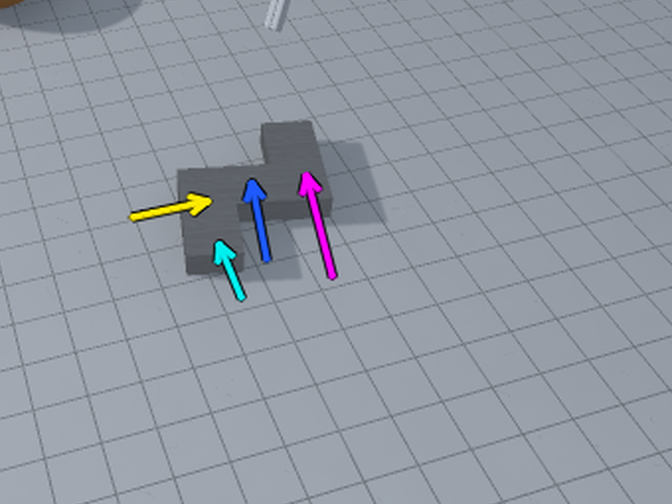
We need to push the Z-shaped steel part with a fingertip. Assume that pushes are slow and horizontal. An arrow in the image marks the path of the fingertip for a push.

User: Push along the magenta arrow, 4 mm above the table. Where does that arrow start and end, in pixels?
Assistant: From (332, 276) to (306, 175)

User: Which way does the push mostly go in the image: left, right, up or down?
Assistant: up

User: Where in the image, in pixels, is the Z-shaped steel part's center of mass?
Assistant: (252, 193)

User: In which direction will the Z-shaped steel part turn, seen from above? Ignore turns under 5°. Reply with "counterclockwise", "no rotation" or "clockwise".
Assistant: counterclockwise
